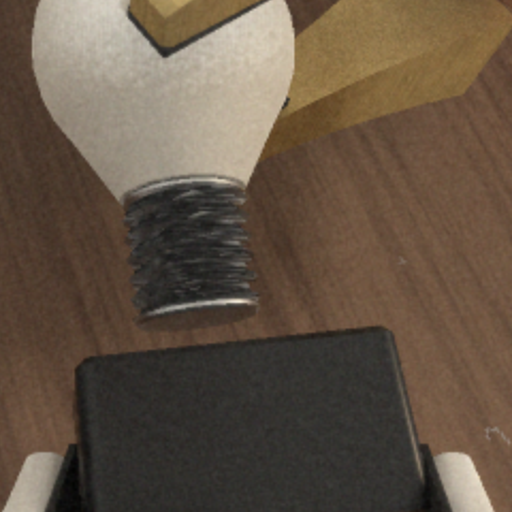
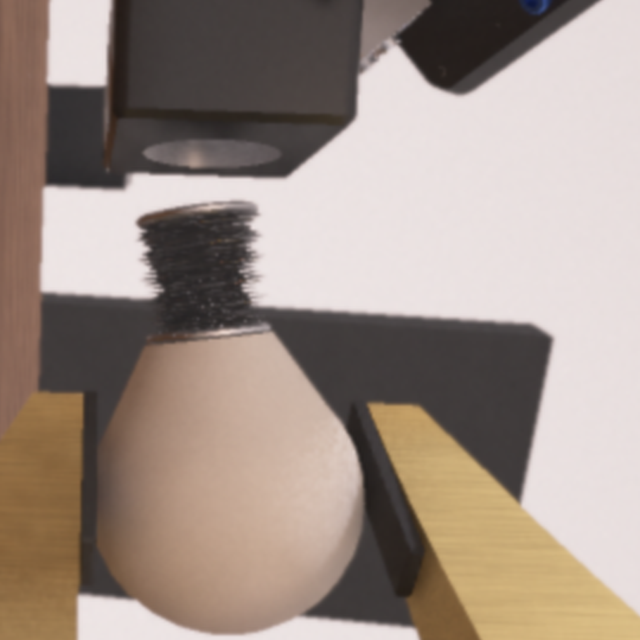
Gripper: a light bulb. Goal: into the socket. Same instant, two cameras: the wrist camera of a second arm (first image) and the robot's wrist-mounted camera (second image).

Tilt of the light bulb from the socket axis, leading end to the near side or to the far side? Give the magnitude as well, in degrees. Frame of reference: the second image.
1° to the near side
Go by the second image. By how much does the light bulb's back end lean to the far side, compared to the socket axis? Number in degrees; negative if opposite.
1
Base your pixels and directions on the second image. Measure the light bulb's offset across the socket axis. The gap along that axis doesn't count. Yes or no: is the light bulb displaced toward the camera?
No
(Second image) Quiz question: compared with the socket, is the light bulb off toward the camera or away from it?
Away from it
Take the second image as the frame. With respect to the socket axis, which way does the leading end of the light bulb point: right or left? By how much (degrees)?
8° left
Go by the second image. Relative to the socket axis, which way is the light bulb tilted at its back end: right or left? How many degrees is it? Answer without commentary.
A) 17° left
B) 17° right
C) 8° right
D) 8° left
C
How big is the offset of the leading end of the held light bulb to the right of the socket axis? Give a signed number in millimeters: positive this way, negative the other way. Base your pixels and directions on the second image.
-1.7
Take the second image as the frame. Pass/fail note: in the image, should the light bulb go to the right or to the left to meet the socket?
To the right
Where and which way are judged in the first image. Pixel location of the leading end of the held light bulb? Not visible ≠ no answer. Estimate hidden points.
[198, 320]
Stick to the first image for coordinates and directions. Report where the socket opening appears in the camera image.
[214, 372]
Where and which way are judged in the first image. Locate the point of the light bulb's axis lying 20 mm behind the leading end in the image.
[180, 174]
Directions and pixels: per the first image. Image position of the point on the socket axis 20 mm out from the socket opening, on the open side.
[193, 224]
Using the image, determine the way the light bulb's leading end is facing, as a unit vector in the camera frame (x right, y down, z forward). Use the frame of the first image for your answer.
[0.14, 0.94, -0.30]
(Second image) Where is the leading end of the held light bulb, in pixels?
[196, 211]
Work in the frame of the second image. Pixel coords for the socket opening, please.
[211, 154]
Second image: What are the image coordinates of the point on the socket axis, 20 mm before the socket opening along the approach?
[204, 307]
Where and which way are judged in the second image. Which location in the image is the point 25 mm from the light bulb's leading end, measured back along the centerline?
[213, 398]
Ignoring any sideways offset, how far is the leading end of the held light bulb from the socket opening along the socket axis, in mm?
7.3 mm
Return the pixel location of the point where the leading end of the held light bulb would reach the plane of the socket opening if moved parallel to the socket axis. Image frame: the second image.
[198, 155]
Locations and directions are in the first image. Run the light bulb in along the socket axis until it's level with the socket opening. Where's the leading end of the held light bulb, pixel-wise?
[206, 376]
